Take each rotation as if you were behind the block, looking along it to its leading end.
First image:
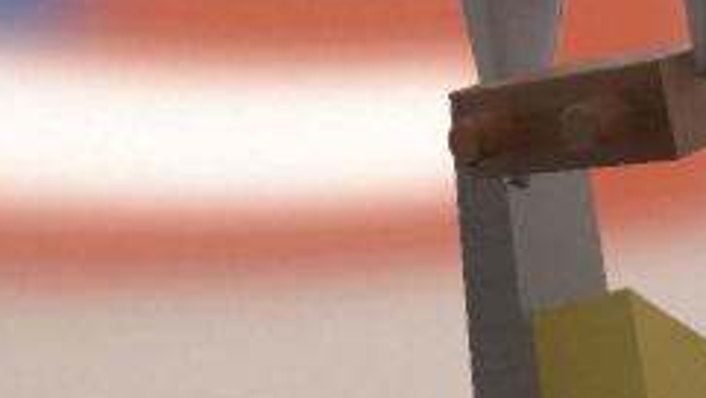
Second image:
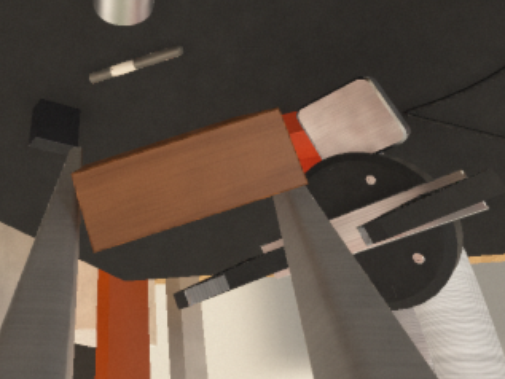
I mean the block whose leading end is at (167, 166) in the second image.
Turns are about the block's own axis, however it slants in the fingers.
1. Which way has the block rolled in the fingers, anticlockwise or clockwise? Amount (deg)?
anticlockwise, 18 degrees

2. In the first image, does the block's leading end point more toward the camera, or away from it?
toward

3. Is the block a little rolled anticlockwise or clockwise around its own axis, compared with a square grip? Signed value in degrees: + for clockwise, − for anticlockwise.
-18
